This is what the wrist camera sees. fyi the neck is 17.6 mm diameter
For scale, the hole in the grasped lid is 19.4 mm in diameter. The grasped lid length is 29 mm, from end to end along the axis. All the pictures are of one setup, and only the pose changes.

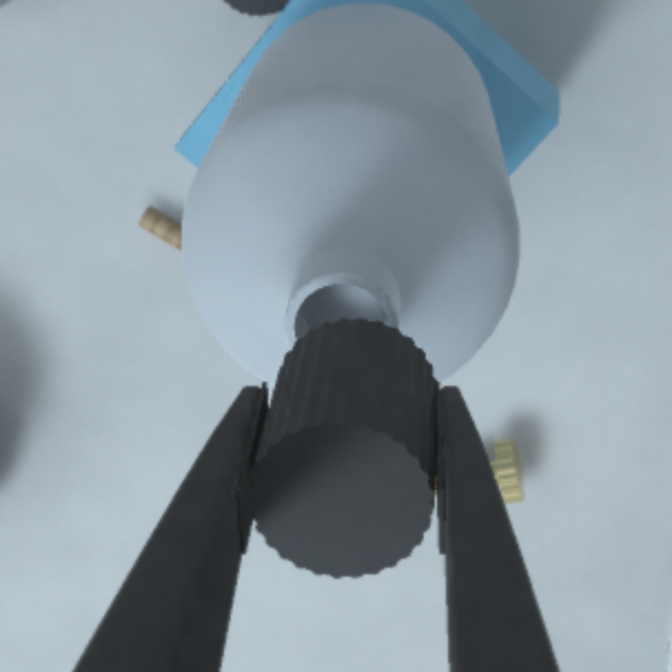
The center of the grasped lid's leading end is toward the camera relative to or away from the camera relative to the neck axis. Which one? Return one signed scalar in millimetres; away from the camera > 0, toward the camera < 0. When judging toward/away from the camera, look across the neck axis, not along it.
3.2

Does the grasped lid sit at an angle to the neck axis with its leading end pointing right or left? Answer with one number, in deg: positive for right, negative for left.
2

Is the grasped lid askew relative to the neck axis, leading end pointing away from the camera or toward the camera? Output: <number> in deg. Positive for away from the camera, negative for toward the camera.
-4

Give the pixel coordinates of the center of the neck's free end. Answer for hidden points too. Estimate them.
[341, 328]

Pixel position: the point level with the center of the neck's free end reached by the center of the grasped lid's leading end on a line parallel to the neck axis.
[360, 349]

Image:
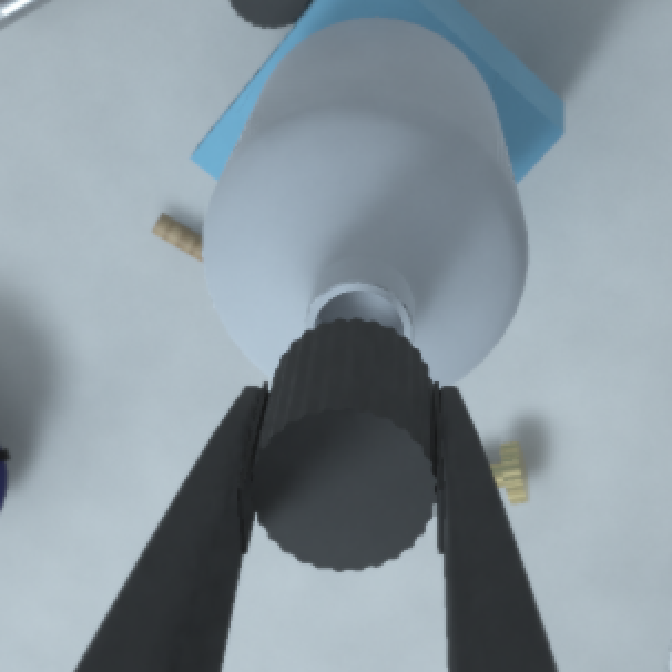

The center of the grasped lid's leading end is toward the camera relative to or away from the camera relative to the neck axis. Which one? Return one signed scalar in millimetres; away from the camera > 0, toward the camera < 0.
0.0

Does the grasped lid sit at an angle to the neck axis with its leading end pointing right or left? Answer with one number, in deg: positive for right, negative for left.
0

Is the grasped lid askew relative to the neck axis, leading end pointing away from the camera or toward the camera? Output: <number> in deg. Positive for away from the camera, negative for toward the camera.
0

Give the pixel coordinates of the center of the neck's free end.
[358, 333]

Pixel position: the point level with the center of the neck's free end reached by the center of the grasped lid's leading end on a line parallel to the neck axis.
[358, 333]

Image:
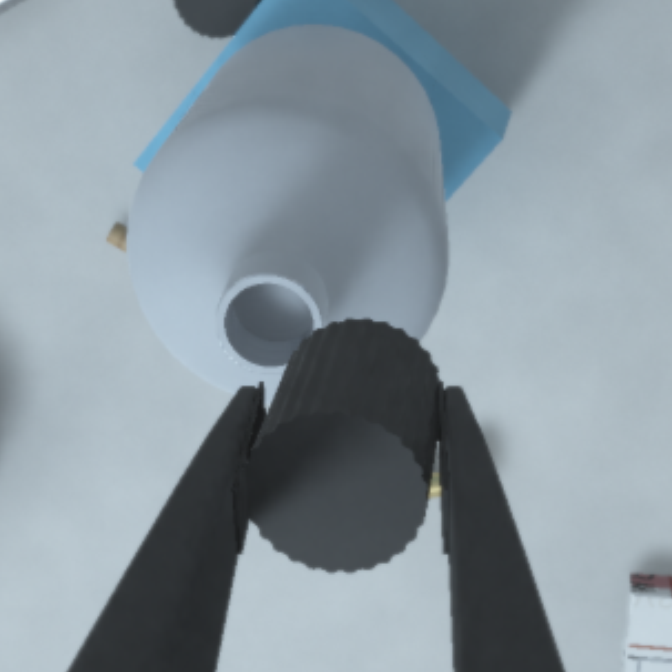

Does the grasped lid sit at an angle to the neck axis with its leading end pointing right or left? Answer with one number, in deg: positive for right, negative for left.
5

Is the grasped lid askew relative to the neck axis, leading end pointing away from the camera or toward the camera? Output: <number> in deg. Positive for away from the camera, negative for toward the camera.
-3

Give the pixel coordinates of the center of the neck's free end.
[269, 325]

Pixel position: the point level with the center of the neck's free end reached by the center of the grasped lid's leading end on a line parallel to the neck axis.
[368, 328]

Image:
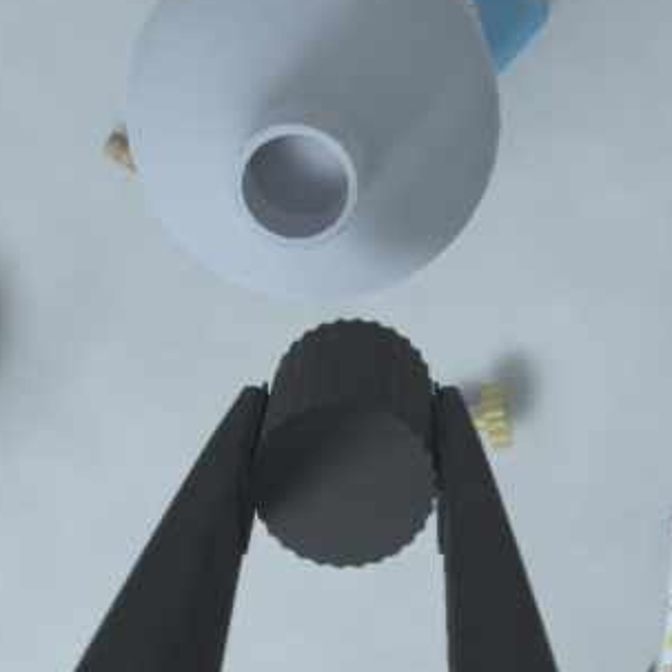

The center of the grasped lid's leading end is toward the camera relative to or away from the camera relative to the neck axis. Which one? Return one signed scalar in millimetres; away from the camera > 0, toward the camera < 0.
27.7

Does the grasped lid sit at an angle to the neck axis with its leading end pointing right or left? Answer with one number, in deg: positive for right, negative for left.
0

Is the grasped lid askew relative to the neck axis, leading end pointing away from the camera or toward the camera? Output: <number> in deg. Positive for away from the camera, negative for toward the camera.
2

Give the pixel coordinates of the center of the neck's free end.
[295, 187]

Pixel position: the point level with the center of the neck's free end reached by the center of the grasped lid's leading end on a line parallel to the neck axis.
[354, 387]

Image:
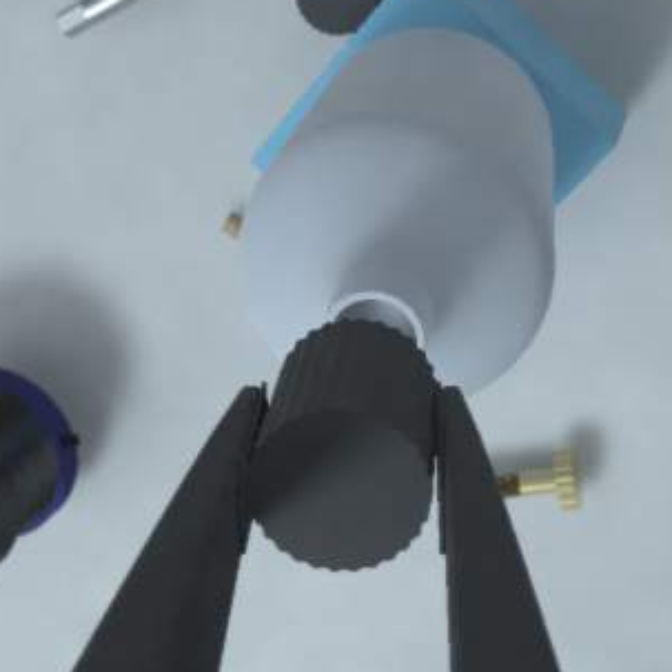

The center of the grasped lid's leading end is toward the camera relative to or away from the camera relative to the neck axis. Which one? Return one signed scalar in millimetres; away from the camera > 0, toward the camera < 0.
-3.7

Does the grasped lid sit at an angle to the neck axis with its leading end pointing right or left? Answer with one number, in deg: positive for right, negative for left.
-3

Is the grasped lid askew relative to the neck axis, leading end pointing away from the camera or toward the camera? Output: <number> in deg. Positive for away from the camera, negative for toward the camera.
1

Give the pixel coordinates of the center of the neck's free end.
[372, 340]

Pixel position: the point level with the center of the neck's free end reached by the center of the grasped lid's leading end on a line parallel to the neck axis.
[380, 320]

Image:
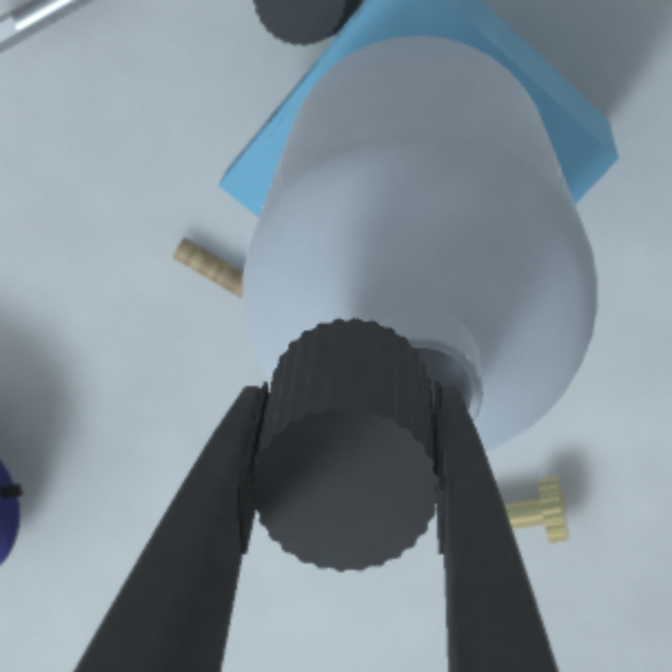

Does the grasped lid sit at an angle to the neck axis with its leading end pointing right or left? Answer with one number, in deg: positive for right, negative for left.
-1

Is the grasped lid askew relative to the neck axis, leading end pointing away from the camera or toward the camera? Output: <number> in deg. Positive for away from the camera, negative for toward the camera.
0

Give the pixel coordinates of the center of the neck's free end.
[421, 394]

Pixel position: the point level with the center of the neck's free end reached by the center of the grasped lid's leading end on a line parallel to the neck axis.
[351, 392]

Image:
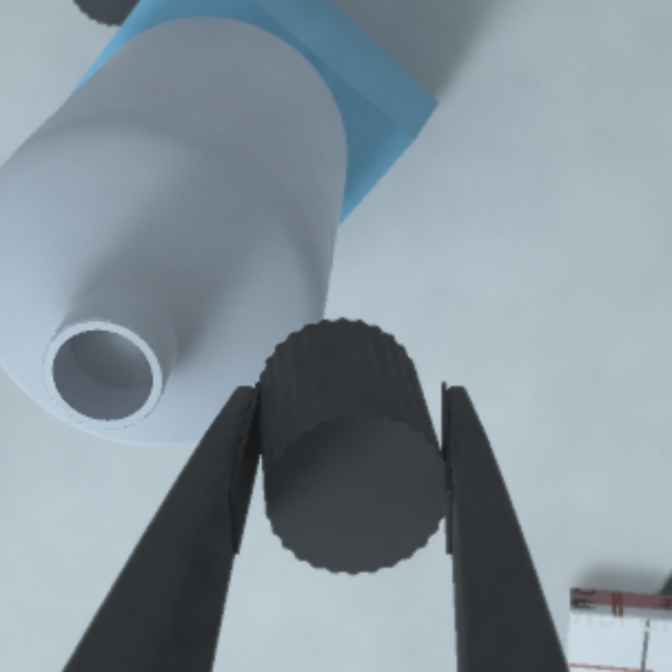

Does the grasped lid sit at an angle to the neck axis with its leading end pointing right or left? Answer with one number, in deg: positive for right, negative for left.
-7

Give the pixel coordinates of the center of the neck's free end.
[102, 376]

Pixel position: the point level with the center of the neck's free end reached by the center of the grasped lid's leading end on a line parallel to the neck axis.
[339, 387]

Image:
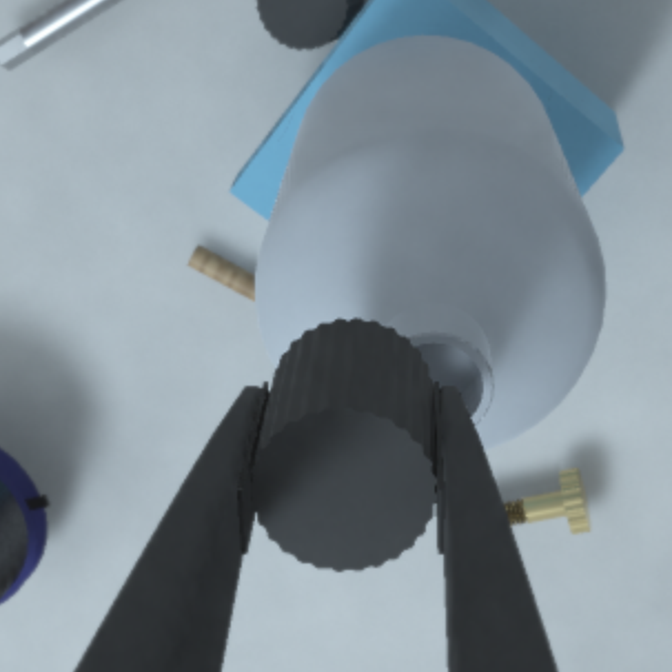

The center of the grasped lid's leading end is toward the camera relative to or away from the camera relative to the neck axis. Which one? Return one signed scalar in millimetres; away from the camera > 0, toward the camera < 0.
-0.4

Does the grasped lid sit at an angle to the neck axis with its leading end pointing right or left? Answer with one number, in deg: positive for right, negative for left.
0

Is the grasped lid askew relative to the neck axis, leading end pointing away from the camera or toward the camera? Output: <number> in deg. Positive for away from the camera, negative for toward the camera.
0

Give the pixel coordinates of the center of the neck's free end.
[433, 388]

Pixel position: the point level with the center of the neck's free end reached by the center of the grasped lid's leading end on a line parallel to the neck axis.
[353, 384]
